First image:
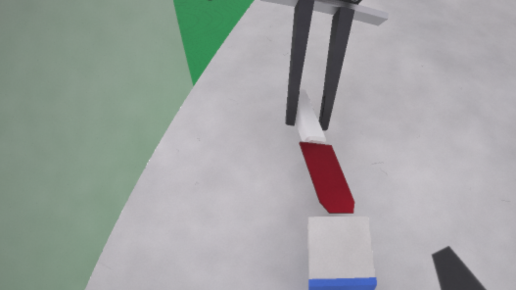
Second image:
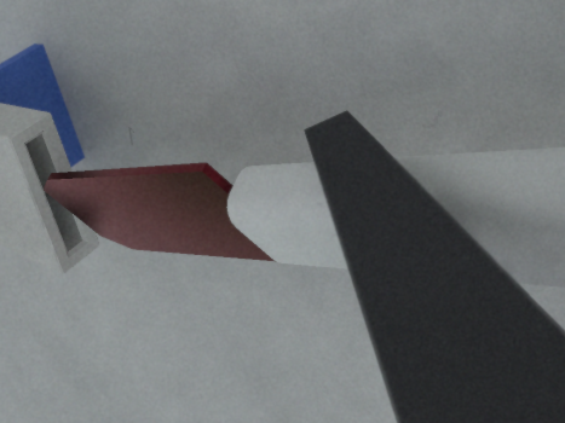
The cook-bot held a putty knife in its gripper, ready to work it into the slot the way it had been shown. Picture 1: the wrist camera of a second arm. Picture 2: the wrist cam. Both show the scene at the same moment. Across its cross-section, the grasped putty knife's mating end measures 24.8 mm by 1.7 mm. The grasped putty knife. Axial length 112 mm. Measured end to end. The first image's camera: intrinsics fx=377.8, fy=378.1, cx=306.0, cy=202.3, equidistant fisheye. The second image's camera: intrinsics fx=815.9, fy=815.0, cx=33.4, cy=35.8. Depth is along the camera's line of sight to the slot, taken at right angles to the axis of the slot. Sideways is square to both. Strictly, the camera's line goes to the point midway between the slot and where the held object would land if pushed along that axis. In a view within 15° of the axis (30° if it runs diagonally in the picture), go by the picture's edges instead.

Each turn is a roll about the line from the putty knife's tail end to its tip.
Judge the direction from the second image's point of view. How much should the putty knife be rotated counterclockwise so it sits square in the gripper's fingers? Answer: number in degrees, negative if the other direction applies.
-10
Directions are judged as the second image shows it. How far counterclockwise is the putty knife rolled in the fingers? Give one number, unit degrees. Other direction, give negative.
+10
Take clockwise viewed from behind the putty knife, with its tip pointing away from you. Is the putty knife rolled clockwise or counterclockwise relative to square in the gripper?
Counterclockwise
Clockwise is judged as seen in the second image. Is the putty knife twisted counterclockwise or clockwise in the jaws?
Counterclockwise
